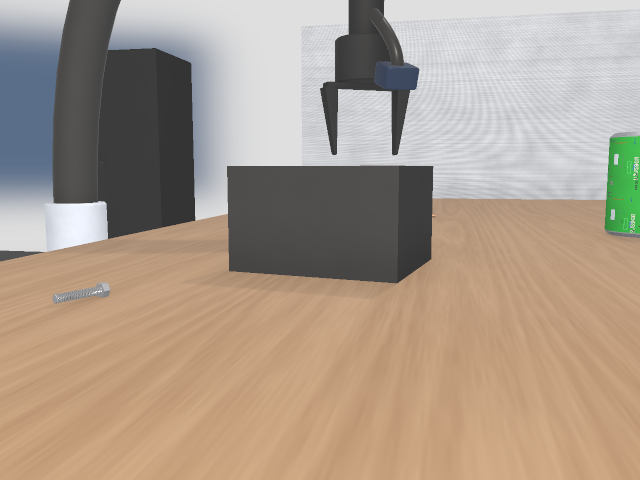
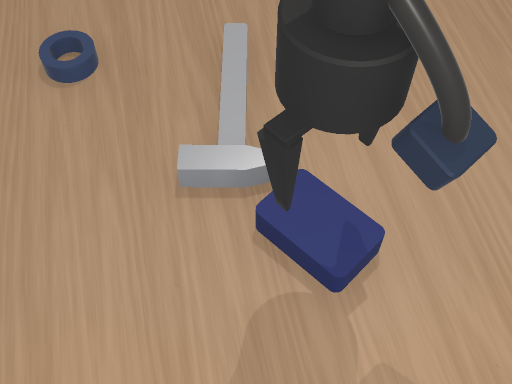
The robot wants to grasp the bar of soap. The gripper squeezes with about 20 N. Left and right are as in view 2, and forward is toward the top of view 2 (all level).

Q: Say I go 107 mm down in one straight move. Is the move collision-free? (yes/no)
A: no
